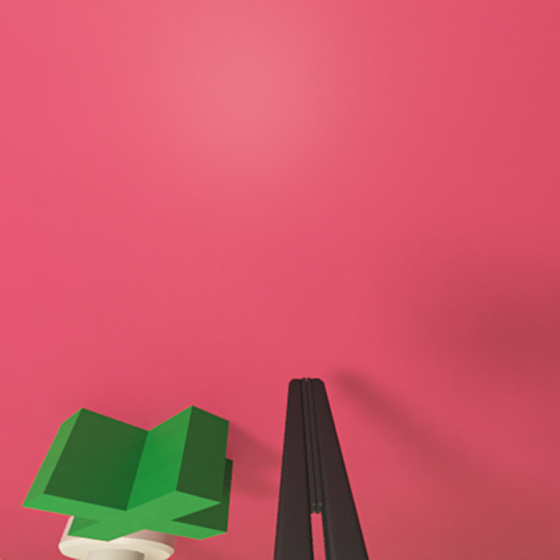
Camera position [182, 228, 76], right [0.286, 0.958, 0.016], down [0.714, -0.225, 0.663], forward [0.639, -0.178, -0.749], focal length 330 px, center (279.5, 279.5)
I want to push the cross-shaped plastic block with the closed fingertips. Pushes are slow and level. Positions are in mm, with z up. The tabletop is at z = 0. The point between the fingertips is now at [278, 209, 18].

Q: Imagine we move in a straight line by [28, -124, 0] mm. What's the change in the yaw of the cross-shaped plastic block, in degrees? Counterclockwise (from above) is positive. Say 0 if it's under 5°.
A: 25

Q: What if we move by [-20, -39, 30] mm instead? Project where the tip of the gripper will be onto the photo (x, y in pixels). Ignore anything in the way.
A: [139, 478]

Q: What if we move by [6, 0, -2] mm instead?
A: [309, 387]

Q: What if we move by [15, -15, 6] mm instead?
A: [276, 427]
